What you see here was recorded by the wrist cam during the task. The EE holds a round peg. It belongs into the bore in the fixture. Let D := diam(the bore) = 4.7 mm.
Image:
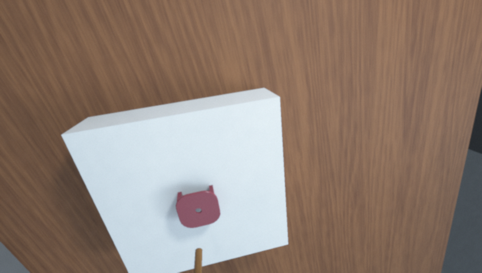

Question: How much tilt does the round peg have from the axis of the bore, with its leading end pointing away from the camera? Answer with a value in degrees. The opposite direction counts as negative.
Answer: -3
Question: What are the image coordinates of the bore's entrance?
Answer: x=198, y=211
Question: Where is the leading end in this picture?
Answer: x=198, y=250
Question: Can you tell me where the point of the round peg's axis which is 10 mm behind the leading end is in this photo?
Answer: x=198, y=265
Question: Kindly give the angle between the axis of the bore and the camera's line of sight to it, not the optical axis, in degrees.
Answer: 39 degrees
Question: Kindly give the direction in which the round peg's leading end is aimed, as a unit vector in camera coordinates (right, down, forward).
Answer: [-0.13, -0.42, 0.90]
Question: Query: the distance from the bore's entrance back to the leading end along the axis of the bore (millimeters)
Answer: 36.0 mm
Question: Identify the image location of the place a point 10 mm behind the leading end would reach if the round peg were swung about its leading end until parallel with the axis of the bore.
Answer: x=199, y=264
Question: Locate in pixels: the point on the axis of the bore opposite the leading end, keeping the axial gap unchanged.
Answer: x=199, y=250
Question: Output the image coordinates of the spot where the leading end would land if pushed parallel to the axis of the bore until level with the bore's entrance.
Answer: x=198, y=211
